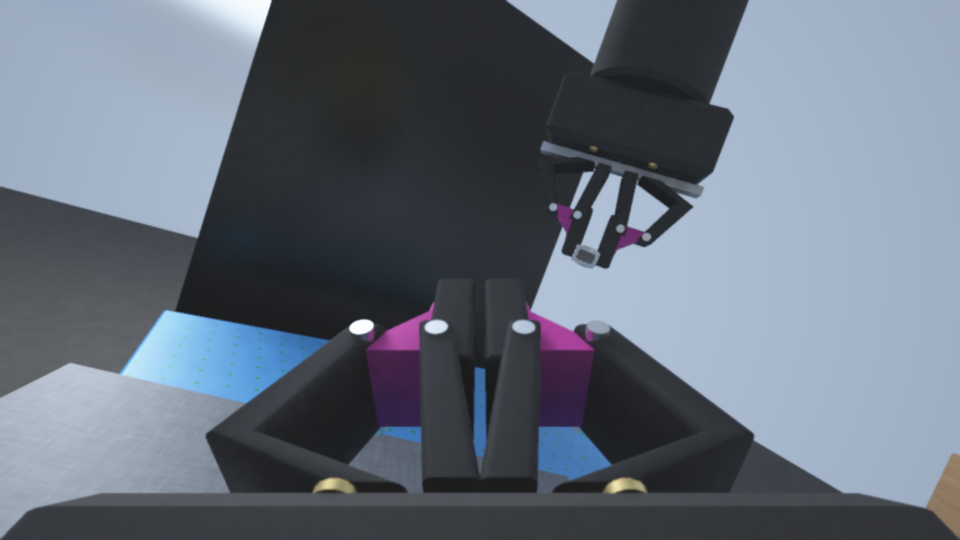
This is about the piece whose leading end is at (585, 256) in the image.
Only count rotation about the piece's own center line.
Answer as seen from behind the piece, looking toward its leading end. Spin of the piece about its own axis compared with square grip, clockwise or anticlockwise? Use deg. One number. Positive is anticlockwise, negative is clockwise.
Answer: 4.0
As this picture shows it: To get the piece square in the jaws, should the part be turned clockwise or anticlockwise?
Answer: Anticlockwise
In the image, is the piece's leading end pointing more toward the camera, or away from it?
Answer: Toward
